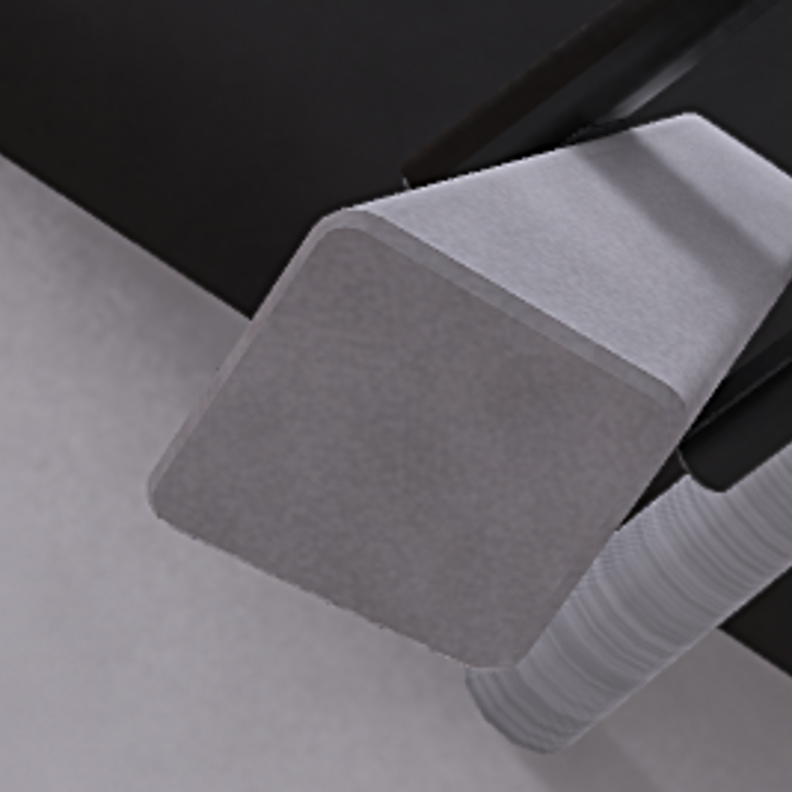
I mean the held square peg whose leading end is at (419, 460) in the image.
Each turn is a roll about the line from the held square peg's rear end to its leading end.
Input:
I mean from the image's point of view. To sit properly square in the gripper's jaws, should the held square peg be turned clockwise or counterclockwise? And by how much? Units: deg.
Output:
Clockwise, 16.8°

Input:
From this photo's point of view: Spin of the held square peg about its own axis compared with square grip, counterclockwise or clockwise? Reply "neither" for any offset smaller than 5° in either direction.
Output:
Counterclockwise

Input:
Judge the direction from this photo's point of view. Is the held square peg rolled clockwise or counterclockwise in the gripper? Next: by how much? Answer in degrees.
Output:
Counterclockwise, 16.8°
